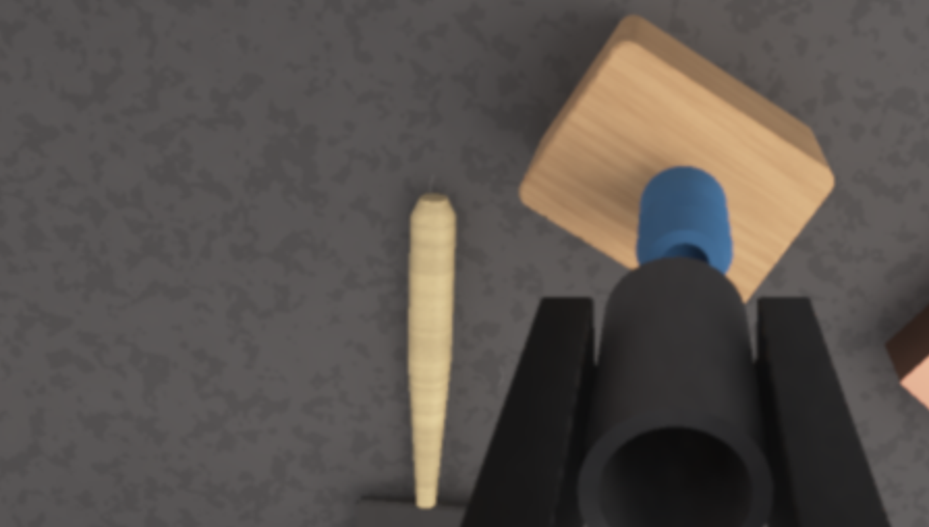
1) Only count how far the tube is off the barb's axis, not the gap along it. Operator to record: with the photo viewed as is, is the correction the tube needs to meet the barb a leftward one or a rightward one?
Rightward
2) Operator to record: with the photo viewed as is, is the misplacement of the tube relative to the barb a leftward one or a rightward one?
Leftward
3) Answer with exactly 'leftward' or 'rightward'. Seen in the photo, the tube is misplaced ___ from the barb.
leftward
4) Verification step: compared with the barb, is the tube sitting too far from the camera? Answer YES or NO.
YES
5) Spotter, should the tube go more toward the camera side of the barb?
Yes
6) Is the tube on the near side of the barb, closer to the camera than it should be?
No
